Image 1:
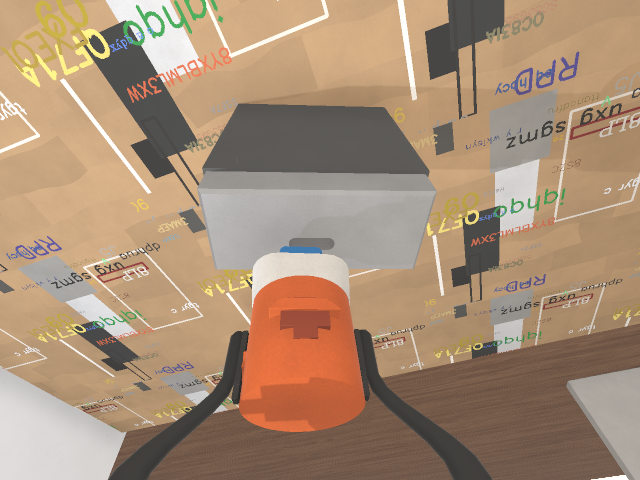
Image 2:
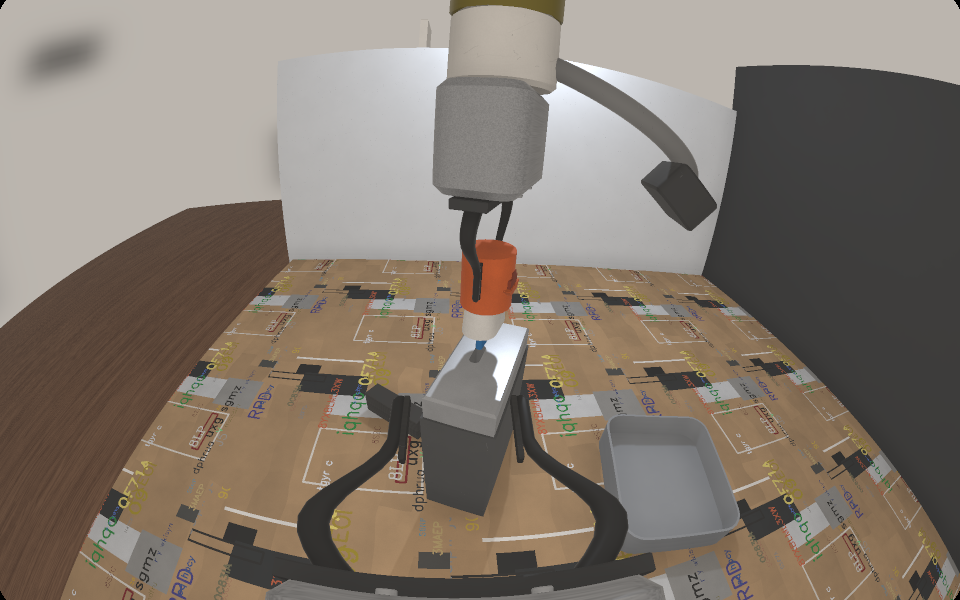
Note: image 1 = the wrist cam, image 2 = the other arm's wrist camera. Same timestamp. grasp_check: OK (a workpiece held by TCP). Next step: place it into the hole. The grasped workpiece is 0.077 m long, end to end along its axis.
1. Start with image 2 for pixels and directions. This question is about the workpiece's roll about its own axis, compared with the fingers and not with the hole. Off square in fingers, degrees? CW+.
+3°
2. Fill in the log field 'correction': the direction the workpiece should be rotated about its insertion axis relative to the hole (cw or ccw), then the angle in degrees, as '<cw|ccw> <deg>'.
ccw 3
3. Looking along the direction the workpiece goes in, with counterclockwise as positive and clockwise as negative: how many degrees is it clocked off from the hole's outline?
-3°
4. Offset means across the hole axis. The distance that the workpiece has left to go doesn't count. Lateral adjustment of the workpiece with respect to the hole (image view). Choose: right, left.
Left
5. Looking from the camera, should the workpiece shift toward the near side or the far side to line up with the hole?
Near side
